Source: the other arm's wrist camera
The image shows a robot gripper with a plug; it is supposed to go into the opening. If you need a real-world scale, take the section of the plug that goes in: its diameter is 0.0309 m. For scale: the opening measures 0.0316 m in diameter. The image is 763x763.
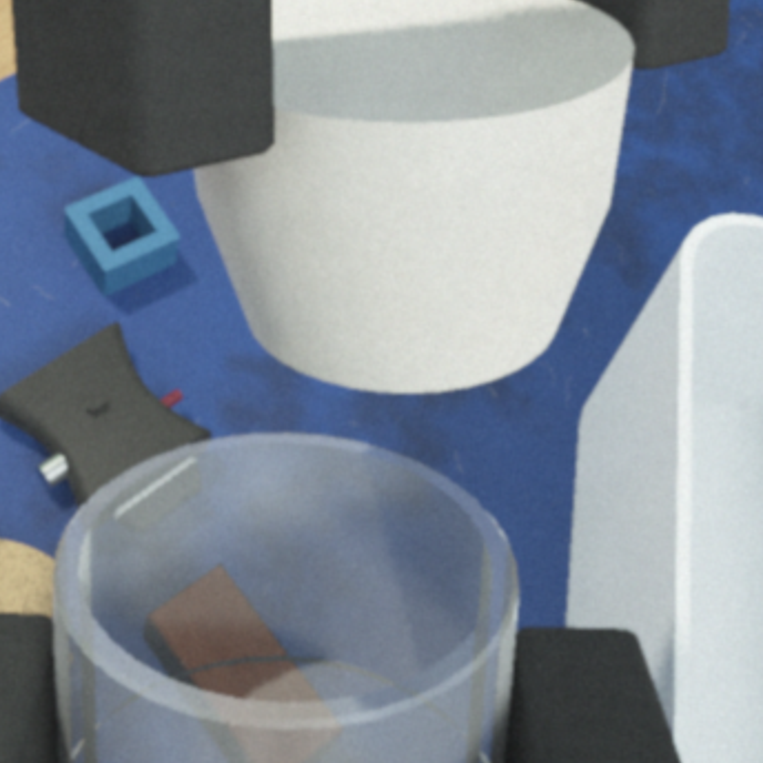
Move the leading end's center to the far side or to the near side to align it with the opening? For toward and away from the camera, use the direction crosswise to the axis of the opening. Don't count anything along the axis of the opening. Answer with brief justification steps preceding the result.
Leading end at (400, 307), opening at (286, 554)
Gap along the axis ≈ 17.7 mm
Pushed straight in, it lands at (391, 502)
Its miss has a component of 57.2 px to the far side
Scale that way ≈ 7.59 px/mm
Offset = 57.2 / 7.59 = 7.5 mm
Answer: Near side
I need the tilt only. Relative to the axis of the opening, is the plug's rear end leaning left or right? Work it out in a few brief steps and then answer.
Leading end at (400, 307)
20 mm back along its center line: (402, 66)
If it were straight, that would be at (413, 62)
The difference has a component of 10.7 px left
At about 13.65 px/mm, that's 10.7 / 13.65 = 0.8 mm
Its rear end leans asin(0.8 / 20) = 2° that way, so its leading end points right
Answer: Left
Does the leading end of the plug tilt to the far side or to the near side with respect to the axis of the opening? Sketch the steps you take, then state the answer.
If it were straight, the plug would be seen about 63° from end-on
It's seen about 61° from end-on
Its rear end leans 63 - 61 = 2° to the near side, so its leading end points to the far side
Answer: Far side
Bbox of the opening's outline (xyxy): [79, 443, 492, 701]
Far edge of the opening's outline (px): (296, 443)
